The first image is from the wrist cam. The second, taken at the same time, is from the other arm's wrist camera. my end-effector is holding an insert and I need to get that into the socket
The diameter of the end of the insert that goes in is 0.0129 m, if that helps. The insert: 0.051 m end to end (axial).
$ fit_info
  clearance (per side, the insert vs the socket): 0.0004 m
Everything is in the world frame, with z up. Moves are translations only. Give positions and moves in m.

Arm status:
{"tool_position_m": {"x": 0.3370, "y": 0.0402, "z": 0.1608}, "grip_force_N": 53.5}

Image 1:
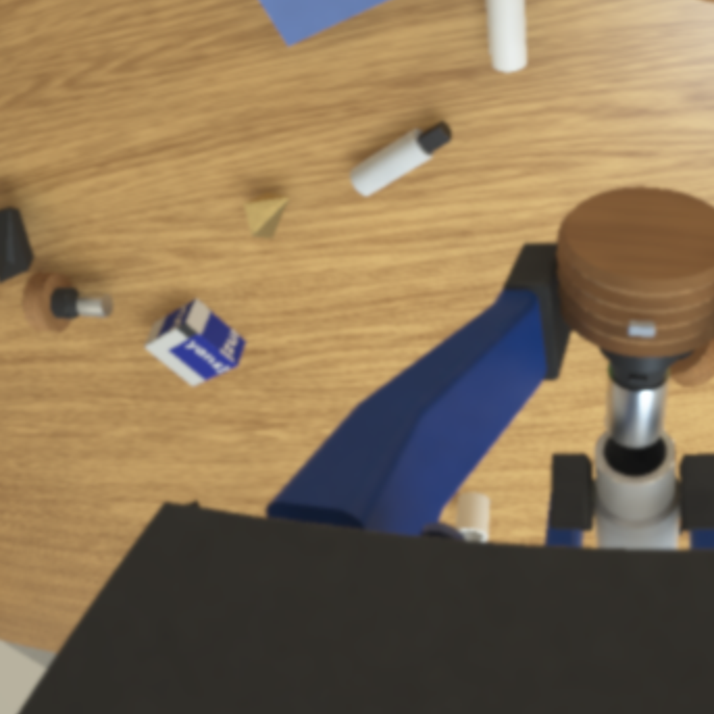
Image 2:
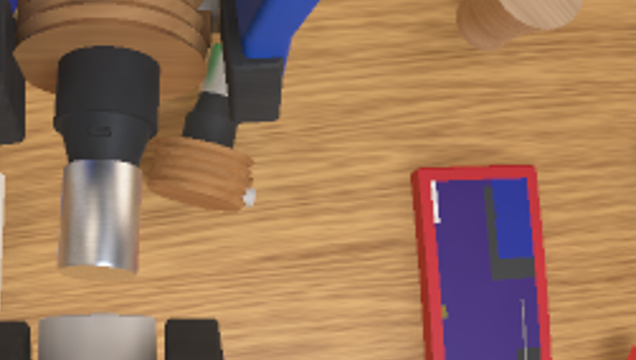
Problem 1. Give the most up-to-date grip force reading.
53.5 N
